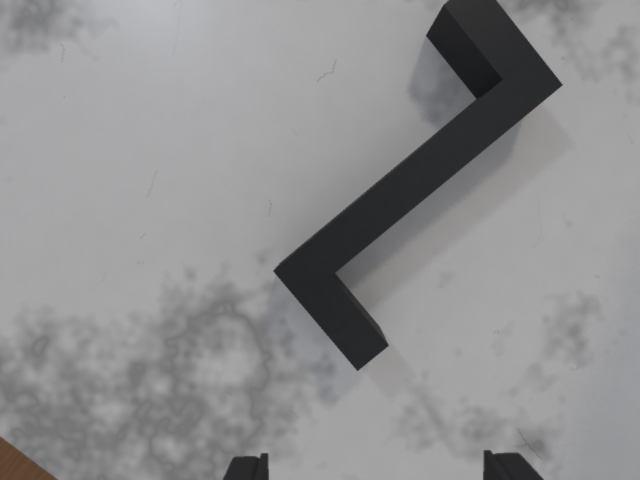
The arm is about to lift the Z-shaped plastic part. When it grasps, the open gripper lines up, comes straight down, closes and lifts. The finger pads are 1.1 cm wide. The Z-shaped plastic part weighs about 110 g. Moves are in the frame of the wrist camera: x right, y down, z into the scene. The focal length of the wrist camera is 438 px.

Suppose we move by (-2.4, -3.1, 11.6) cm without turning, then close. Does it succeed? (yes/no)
no

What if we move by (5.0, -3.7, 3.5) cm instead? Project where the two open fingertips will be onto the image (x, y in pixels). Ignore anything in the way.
(450, 288) and (606, 285)

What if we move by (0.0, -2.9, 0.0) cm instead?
(269, 343) and (482, 340)

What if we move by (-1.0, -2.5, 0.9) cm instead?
(232, 350) and (428, 347)

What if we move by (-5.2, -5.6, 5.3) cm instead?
(134, 225) and (270, 223)

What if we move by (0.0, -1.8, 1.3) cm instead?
(275, 374) and (463, 371)

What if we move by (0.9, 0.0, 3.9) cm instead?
(313, 407) and (465, 405)
